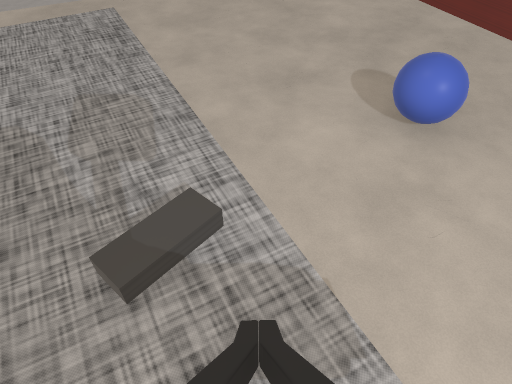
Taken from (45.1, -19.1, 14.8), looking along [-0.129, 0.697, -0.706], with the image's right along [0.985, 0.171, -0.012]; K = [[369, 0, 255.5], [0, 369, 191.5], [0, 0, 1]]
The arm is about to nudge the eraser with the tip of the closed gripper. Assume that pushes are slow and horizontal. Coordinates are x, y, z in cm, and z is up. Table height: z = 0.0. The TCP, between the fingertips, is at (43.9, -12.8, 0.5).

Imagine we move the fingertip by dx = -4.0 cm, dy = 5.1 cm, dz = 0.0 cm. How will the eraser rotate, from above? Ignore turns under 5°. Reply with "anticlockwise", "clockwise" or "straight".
anticlockwise

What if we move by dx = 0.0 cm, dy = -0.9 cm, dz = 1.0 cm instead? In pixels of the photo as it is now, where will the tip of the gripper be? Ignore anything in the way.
(254, 344)
